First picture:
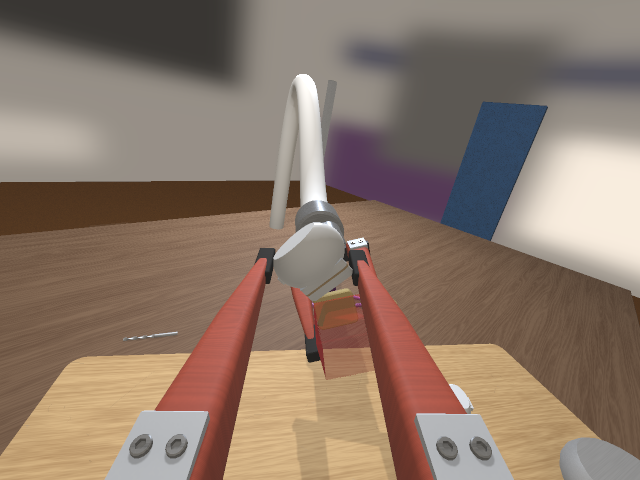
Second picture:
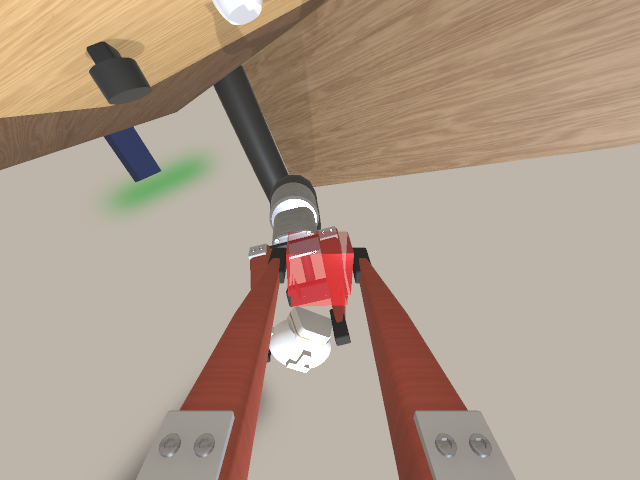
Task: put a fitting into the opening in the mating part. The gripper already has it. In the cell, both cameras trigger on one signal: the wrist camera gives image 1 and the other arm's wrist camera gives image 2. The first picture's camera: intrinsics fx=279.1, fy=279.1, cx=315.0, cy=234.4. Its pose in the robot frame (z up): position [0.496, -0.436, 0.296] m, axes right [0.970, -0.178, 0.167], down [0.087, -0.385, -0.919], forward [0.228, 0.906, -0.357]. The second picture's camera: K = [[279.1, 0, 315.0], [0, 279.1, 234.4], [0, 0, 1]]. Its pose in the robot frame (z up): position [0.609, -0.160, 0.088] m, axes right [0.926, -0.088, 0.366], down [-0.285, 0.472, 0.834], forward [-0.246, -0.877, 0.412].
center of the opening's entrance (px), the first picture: (342, 309)
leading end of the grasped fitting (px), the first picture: (332, 279)
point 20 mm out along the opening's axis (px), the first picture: (337, 282)
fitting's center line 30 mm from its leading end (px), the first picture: (298, 246)
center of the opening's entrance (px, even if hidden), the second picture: (318, 293)
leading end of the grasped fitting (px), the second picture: (315, 322)
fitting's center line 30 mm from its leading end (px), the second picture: (294, 351)
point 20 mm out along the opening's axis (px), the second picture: (318, 316)
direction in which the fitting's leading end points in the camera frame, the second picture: [0.50, -0.79, -0.36]
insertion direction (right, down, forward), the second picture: [0.00, -0.88, -0.47]
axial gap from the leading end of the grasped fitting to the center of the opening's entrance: 16.1 mm
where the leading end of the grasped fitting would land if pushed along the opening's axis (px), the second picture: (315, 304)
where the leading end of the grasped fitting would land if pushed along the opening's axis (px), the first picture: (336, 300)

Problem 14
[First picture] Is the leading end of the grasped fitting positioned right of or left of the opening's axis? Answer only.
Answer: left

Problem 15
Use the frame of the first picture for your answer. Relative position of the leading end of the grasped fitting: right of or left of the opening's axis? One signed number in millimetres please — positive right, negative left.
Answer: -2.4

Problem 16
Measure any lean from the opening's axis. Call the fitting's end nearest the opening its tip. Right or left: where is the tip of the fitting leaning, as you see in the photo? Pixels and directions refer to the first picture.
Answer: right

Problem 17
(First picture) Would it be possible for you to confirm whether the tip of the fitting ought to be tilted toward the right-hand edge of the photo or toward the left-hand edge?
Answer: It ought to be tilted toward the left-hand edge.

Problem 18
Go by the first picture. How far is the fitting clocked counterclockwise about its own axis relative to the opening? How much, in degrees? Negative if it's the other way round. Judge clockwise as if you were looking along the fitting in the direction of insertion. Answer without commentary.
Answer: -2.9

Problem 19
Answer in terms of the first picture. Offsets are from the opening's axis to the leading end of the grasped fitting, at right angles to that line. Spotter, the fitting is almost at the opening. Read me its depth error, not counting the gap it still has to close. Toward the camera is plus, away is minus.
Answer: -9.7 mm

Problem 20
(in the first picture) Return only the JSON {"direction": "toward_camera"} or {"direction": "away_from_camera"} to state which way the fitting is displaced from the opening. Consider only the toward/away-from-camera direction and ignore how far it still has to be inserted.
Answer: {"direction": "away_from_camera"}
